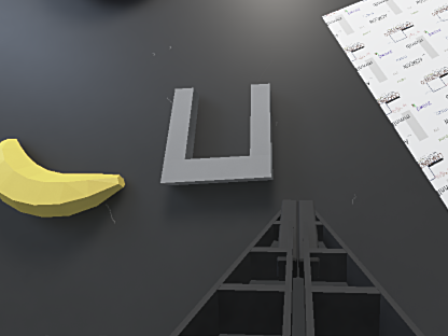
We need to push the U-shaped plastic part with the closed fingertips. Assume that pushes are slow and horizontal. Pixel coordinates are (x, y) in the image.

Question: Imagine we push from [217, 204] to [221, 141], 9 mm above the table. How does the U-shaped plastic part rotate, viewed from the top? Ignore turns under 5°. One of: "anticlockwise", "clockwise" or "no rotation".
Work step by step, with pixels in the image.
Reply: In the image, it goes mostly up.
The center of mass is at [221, 141].
The push's line passes through the center of mass.
Pushing up, through the center of mass, slides it with almost no turn.
Answer: no rotation
